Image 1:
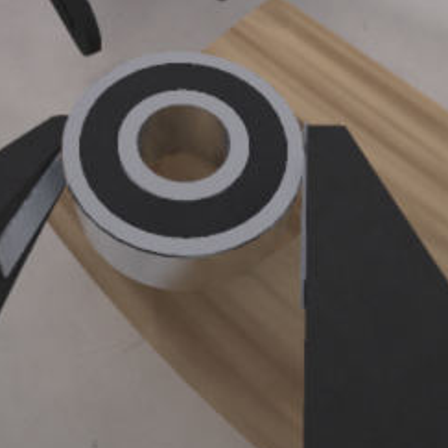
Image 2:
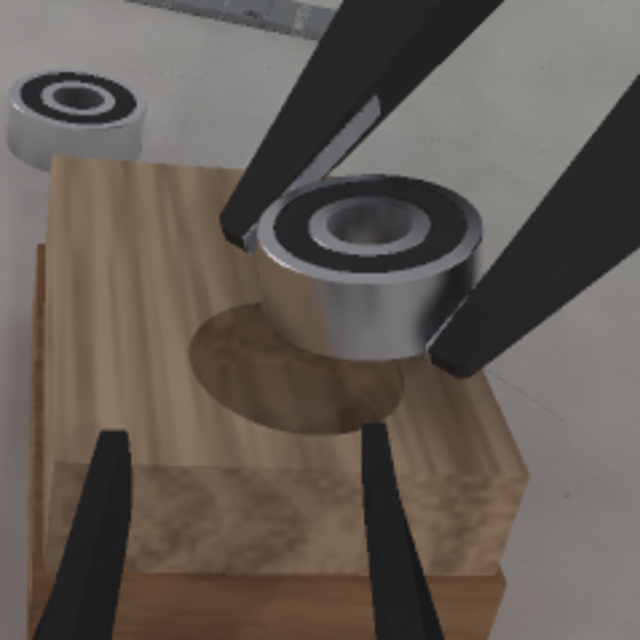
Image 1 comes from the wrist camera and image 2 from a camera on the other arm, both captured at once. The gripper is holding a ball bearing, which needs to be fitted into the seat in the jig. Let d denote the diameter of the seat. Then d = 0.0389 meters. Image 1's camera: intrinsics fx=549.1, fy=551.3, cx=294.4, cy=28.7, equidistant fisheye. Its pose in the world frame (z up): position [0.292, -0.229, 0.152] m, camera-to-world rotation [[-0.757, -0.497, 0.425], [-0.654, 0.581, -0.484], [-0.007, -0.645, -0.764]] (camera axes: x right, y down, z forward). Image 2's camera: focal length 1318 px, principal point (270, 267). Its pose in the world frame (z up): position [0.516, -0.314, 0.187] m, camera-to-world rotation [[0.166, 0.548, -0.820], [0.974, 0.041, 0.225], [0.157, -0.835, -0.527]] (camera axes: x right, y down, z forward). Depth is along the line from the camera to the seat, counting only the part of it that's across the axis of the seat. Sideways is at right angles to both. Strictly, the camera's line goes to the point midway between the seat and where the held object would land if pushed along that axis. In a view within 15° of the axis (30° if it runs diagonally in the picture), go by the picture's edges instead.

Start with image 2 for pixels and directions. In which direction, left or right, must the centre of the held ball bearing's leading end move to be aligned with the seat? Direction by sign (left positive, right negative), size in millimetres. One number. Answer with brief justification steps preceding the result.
Bottom at (370, 298), seat at (297, 364)
Gap along the axis ≈ 13.6 mm
Pushed straight in, it lands at (355, 360)
Its miss has a component of 55.6 px right
Scale that way ≈ 5.59 px/mm
Offset = 55.6 / 5.59 = 9.9 mm
=> +9.9
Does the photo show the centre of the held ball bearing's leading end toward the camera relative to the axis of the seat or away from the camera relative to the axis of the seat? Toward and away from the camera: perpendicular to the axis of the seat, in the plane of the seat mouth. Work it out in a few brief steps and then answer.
Image 2: bottom at (370, 298), seat at (297, 364)
Image 1: bottom at (182, 187), seat at (228, 173)
Let g be the gap along the axis, d the offset away from image 2's camera, and s the offset to the right in image 2
s ≈ 9.9 mm
In image 2 it looks 13.9 mm out along the axis: 0.81 g + 0.58 d - 0.02 s = 13.9
In image 1 it looks -0.6 mm out along the axis: 0.44 g - 0.87 d - 0.21 s = -0.6
Solving: g = 13.7 mm, d = 5.2 mm
=> away
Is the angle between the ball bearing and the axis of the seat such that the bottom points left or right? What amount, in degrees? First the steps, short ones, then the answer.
Bottom at (370, 298)
10 mm back along its center line: (369, 248)
If it were straight, that would be at (381, 250)
The difference has a component of 12.0 px left
At about 5.85 px/mm, that's 12.0 / 5.85 = 2.1 mm
Its top leans asin(2.1 / 10) = 12° that way, so its bottom points right
=> right, 12 degrees
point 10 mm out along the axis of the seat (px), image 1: (222, 150)
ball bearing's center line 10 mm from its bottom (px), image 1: (183, 157)
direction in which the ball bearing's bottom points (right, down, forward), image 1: [-0.17, 0.71, 0.68]
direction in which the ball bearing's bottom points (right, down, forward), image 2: [0.05, 0.86, 0.51]
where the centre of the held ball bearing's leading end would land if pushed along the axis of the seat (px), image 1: (195, 215)
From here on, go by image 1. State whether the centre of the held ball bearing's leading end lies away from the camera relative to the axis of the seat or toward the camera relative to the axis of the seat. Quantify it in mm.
toward, 6.5 mm
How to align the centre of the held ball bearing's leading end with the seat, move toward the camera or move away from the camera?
away
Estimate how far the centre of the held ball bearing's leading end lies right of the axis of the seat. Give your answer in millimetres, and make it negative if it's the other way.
-9.1
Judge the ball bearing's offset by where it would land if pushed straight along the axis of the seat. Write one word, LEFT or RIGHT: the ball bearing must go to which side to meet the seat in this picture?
RIGHT
